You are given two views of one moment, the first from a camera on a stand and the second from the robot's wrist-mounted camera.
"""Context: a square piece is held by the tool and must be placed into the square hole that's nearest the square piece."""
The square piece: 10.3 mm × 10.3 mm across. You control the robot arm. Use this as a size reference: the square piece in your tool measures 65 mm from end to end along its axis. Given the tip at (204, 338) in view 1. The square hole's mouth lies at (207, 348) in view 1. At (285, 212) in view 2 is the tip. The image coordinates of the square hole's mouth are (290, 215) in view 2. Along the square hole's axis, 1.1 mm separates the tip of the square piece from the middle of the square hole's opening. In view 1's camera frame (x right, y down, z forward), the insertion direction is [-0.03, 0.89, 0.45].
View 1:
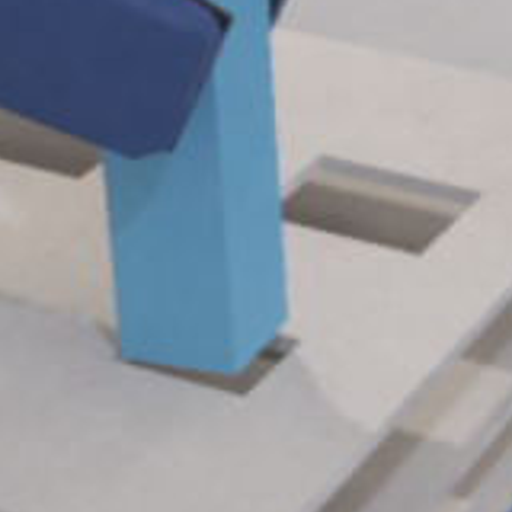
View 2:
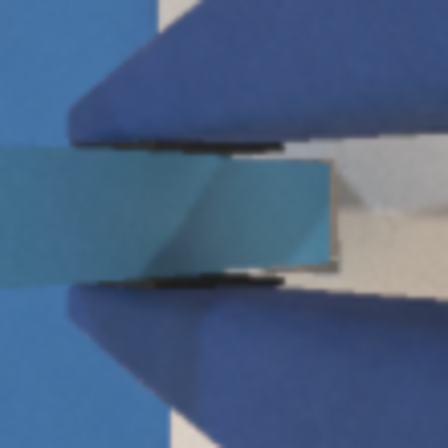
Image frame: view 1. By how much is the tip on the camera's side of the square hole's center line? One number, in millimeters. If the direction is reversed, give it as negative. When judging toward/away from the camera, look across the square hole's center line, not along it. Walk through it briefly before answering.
View 1: tip at (204, 338), square hole at (207, 348)
View 2: tip at (285, 212), square hole at (290, 215)
Let g be the gap along the axis, d the offset away from view 1's camera, and s the offset to the right in view 1
s ≈ -0.3 mm
In view 1 it looks 0.8 mm out along the axis: 0.89 g + 0.45 d = 0.8
In view 2 it looks -0.4 mm across the axis (down is positive): 0.95 d + 0.3 s = -0.4
Solving: g = 1.1 mm, d = -0.3 mm
Answer: 0.3
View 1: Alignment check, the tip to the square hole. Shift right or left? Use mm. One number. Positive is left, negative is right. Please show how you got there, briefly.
Tip at (204, 338), square hole at (207, 348)
Gap along the axis ≈ 1.1 mm
Pushed straight in, it lands at (203, 350)
Its miss has a component of 3.3 px left
Scale that way ≈ 12.27 px/mm
Offset = 3.3 / 12.27 = 0.3 mm
Answer: -0.3
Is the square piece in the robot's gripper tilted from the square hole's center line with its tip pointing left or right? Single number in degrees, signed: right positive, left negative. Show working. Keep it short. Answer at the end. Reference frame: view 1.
Tip at (204, 338)
10 mm back along its center line: (196, 227)
If it were straight, that would be at (213, 227)
The difference has a component of 17.3 px left
At about 12.55 px/mm, that's 17.3 / 12.55 = 1.4 mm
Its back end leans asin(1.4 / 10) = 8° that way, so its tip points right
Answer: 8
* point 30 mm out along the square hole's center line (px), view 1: (234, 2)
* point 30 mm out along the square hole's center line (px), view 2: (105, 236)
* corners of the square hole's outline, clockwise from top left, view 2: (244, 161), (335, 159), (338, 273), (247, 269)
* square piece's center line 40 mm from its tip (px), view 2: (64, 214)
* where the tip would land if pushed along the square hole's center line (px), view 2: (291, 211)
